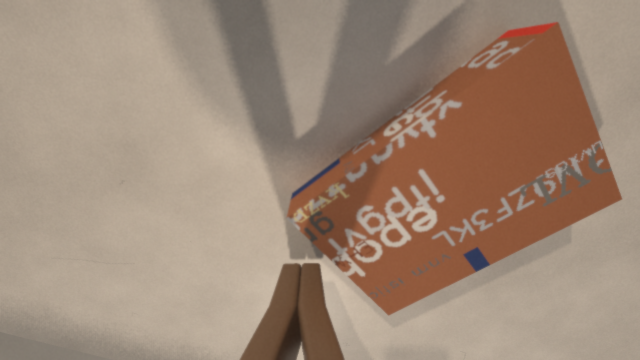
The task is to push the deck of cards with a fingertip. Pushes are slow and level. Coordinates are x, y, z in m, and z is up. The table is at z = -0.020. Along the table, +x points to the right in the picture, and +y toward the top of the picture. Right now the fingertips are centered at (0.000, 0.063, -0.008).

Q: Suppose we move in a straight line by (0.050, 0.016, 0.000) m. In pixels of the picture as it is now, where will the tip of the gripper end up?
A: (433, 255)

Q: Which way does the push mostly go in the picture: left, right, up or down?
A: right

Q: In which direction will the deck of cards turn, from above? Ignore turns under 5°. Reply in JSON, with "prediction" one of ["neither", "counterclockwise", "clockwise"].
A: {"prediction": "counterclockwise"}
